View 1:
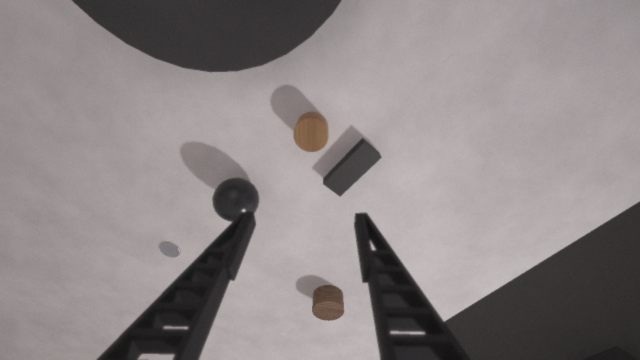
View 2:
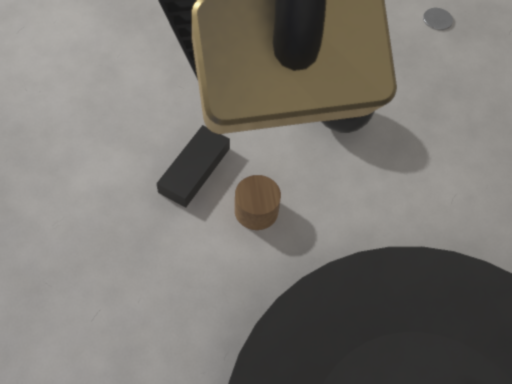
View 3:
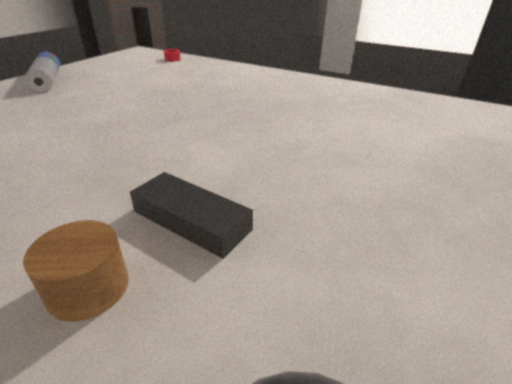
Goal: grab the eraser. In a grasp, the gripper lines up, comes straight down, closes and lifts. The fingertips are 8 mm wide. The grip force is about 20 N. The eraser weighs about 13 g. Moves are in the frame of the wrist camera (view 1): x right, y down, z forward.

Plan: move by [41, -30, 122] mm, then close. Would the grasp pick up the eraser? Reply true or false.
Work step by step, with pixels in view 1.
Open fingertips: [330, 168] and [378, 168]
Their height above the table: 5 mm
Way in: clear.
The fingers overlap it by 7 mm from their tips.
Width at the pads: 33 mm
Once gripped, the pads press on it about 15° from head-on.
Weight: about 13 g
Center of mass: [350, 168], 1 mm horizontally from the middle of where it's gripped
The pads can hold that.
Answer: true

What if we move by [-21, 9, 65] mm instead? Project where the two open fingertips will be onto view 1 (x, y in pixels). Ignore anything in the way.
[250, 216] and [313, 217]
